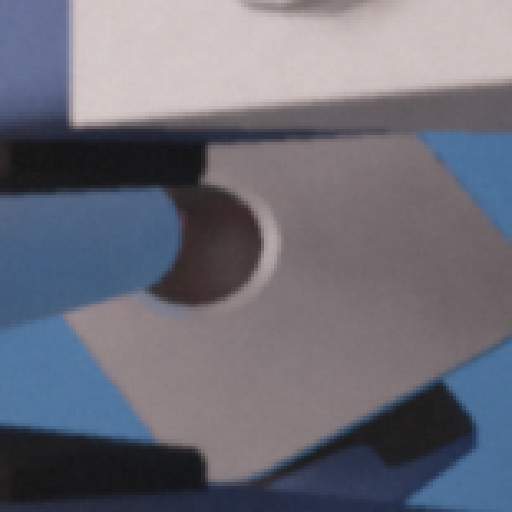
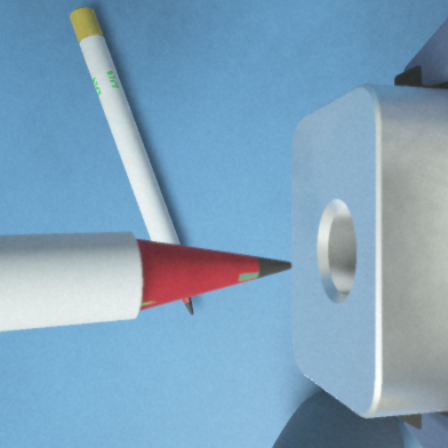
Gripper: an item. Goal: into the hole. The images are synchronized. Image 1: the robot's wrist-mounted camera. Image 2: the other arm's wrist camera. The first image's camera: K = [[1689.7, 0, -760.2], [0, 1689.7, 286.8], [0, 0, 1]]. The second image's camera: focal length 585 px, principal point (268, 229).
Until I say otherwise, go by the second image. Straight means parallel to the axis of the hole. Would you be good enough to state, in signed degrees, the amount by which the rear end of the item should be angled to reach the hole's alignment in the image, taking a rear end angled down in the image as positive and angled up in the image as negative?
-2°

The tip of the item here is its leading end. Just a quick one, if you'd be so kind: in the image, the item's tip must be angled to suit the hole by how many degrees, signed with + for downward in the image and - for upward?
+2°

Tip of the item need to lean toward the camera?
Yes

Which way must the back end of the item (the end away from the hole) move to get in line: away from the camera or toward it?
Away from the camera

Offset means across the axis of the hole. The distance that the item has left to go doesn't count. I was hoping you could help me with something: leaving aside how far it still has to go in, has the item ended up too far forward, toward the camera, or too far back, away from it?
back

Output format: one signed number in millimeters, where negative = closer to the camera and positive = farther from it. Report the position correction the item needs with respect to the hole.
-1.0

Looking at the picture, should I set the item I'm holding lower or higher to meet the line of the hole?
higher
